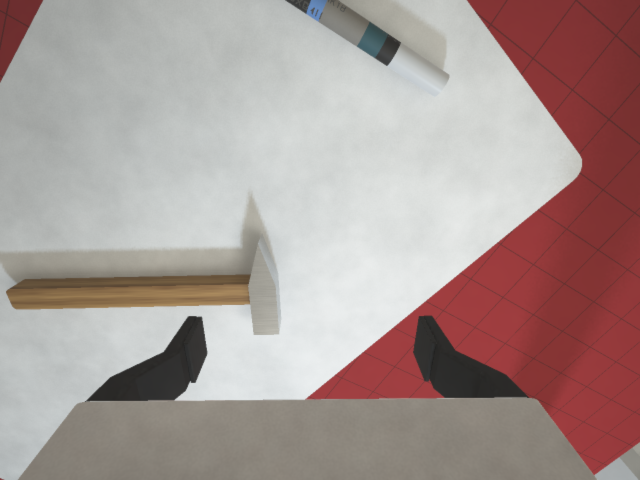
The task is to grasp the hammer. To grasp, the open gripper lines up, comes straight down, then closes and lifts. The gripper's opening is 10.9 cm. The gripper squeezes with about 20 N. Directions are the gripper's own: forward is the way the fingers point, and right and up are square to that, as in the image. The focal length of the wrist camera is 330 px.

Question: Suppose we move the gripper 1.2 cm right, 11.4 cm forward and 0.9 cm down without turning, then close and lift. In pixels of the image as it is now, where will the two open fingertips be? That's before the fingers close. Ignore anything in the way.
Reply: (261, 255) and (389, 255)

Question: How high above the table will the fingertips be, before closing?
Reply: 0.7 cm

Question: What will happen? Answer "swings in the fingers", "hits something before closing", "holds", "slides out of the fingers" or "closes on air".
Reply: hits something before closing

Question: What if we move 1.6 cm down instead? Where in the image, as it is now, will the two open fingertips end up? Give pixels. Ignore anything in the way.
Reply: (208, 359) and (411, 358)

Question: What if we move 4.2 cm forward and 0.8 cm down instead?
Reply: (226, 303) and (395, 302)

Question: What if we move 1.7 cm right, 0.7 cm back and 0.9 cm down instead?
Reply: (236, 359) and (449, 358)

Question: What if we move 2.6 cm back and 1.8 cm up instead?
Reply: (181, 341) and (438, 340)

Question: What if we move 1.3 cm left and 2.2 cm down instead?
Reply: (186, 367) and (387, 366)

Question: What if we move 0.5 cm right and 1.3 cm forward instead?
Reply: (221, 319) and (418, 319)

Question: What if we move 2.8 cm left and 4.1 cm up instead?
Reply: (133, 264) and (367, 264)

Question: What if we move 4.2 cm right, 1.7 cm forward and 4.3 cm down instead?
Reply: (291, 373) and (466, 371)
